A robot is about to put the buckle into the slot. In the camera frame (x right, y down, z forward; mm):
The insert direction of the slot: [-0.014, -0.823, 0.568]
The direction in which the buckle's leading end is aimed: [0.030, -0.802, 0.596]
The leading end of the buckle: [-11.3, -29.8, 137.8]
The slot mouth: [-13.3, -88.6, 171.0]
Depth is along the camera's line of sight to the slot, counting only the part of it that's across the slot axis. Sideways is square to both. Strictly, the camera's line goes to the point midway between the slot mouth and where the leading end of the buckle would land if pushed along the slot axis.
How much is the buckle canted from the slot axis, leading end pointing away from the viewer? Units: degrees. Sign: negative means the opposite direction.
2
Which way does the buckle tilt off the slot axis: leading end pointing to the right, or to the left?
Right
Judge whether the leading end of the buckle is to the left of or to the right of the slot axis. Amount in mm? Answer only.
Right, 2 mm
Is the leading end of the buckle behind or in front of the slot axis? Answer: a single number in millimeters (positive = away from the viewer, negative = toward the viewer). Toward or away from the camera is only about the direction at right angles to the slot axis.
6
